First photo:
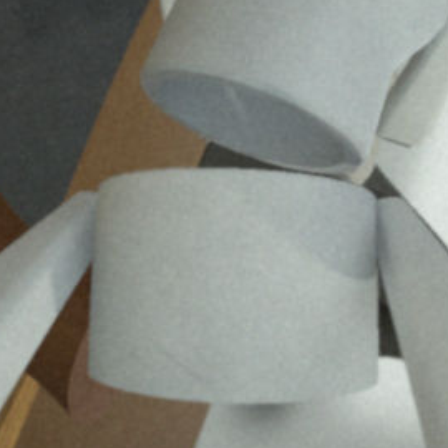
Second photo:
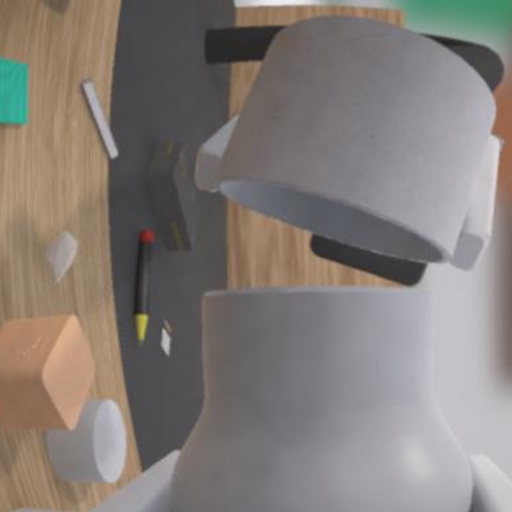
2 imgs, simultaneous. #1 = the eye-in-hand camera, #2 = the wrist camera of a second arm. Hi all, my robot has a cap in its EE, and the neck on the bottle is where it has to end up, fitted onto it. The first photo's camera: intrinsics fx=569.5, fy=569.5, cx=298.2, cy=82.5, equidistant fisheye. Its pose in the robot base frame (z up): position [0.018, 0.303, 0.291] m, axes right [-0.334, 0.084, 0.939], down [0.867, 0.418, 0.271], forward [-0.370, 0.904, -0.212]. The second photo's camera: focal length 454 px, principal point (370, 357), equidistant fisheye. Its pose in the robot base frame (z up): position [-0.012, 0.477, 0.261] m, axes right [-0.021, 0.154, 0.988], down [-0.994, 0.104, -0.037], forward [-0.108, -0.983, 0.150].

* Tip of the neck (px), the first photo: (249, 128)
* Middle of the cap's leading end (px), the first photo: (236, 199)
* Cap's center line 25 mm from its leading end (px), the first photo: (233, 350)
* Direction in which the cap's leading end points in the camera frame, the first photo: [0.01, -0.93, 0.37]
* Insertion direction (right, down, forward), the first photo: [0.31, -0.87, 0.37]
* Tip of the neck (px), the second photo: (318, 291)
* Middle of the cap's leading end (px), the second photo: (331, 224)
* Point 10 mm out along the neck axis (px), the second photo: (318, 237)
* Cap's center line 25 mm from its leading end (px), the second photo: (373, 106)
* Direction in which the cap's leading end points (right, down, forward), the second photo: [-0.31, 0.95, 0.10]
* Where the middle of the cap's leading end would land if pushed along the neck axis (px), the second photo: (330, 291)
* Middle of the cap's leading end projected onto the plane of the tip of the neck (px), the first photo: (261, 131)

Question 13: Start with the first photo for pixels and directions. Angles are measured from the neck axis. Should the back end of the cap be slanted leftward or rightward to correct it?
It should be slanted leftward.

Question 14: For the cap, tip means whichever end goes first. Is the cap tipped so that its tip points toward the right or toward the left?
Its tip points toward the left.
